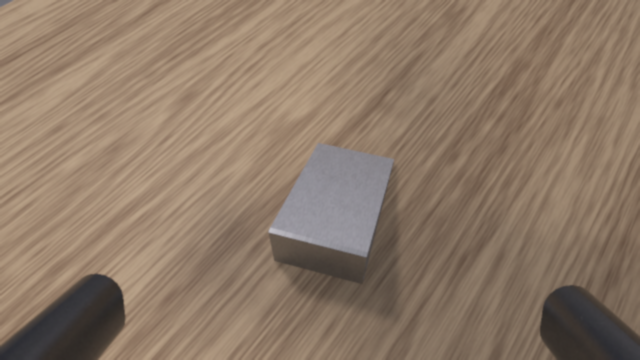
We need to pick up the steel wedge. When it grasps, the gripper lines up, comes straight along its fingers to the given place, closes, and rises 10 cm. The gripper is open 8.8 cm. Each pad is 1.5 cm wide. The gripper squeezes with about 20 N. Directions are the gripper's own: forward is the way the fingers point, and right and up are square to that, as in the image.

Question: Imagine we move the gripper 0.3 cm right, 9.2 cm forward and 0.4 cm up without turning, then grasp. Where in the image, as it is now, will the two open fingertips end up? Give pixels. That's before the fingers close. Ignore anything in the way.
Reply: [230, 183] and [448, 187]

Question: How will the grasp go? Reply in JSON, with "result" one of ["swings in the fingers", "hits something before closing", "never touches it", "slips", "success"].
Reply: {"result": "slips"}

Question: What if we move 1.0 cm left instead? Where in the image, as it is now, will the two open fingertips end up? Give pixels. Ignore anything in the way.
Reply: [80, 303] and [489, 313]

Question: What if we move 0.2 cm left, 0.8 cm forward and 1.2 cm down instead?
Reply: [138, 332] and [510, 342]
